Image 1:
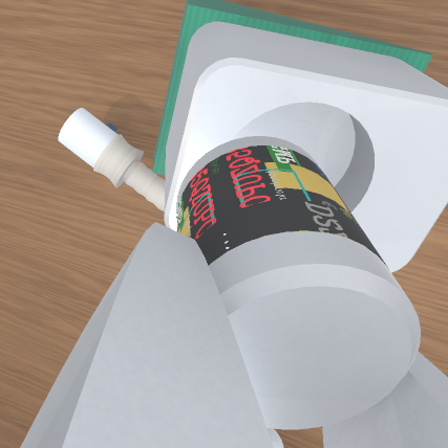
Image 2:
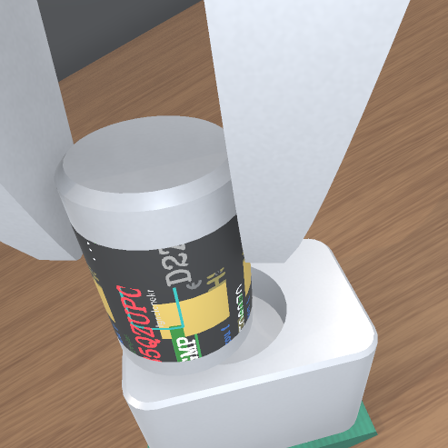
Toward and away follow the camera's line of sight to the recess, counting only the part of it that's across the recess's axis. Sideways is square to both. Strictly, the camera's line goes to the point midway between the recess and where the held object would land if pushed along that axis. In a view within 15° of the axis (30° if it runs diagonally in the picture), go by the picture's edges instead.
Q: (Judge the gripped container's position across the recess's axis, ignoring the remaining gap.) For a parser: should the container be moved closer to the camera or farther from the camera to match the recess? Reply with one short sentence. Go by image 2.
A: It should be moved farther from the camera.
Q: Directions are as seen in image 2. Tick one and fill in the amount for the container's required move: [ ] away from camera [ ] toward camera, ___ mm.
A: Away from camera, 5.8 mm
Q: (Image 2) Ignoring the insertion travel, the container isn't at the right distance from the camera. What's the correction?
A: Move it farther from the camera.
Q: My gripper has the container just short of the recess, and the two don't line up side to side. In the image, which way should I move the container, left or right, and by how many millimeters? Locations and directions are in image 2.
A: Right, 9.6 mm
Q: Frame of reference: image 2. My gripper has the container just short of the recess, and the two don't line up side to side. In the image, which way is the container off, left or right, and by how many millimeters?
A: Left, 9.6 mm
